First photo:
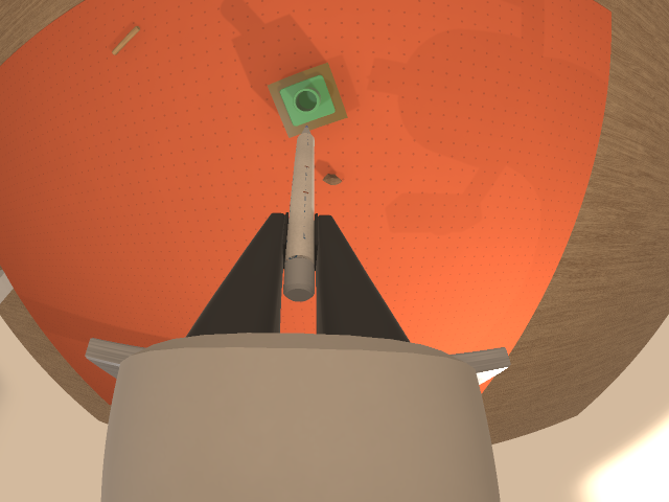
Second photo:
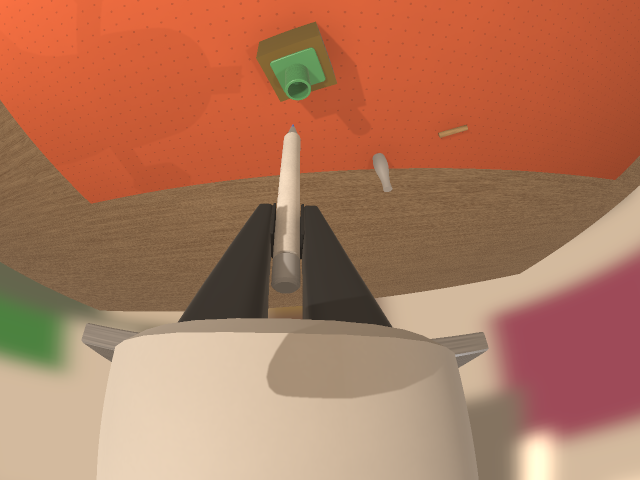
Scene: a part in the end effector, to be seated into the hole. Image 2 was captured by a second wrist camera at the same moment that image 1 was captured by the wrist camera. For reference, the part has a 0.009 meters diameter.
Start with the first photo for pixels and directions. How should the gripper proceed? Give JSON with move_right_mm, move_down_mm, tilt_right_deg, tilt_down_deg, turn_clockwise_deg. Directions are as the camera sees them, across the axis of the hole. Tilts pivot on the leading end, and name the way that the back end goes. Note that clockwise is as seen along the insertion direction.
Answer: {"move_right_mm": -5.3, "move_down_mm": -10.7, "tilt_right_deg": -3, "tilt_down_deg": -15, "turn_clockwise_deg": 0}
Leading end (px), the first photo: (306, 126)
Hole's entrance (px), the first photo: (306, 101)
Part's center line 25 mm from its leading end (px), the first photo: (305, 145)
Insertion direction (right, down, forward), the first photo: [0.00, -0.56, 0.83]
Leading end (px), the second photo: (293, 125)
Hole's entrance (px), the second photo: (298, 90)
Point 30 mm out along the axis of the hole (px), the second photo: (300, 112)
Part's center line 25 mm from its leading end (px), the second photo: (291, 144)
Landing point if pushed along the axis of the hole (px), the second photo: (290, 79)
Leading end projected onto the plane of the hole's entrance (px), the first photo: (313, 114)
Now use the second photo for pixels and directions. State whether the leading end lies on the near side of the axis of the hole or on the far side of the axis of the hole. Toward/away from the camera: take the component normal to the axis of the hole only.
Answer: Near side
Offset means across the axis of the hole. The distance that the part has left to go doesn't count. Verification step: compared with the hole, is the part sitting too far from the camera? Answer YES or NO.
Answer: NO
